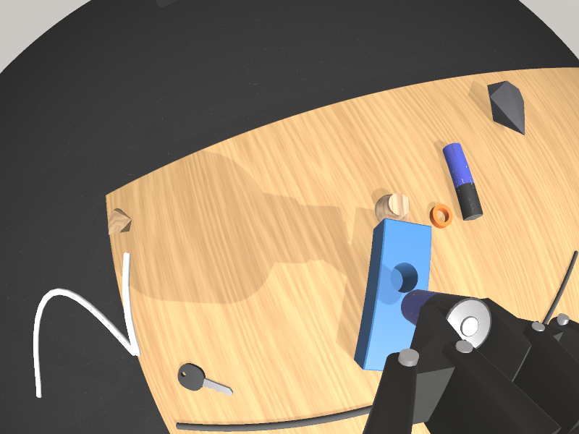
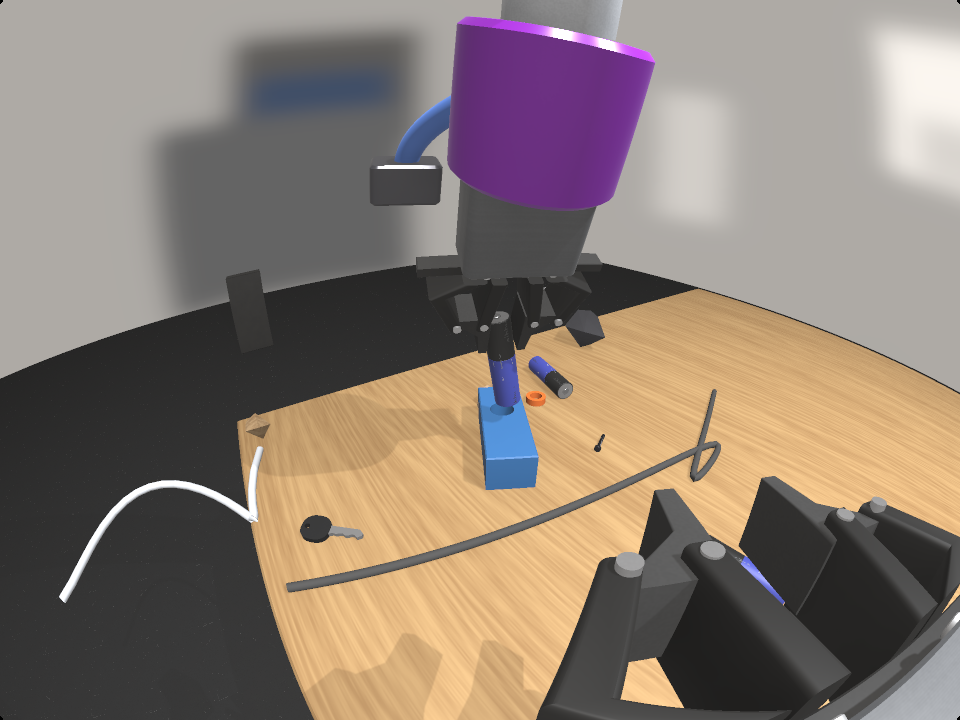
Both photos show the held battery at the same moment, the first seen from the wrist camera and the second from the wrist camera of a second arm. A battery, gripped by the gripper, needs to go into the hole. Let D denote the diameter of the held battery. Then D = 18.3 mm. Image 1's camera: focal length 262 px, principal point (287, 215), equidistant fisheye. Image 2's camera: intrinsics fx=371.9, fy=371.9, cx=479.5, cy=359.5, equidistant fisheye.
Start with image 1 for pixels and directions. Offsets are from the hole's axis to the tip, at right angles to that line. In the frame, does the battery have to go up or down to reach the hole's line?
It has to go up in the frame.

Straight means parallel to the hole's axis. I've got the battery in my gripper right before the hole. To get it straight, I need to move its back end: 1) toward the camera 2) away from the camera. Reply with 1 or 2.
2

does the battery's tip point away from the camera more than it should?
yes

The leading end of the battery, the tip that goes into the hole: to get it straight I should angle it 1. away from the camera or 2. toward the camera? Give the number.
2

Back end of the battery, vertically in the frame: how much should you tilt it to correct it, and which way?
4°, up

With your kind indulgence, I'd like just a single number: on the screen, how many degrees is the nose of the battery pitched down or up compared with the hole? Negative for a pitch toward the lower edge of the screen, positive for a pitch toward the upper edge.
+4°

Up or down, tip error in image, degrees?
Up 4°

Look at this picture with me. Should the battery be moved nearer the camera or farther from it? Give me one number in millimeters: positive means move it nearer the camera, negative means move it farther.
-1.4 mm

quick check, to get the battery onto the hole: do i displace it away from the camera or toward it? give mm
away from the camera, 1.4 mm
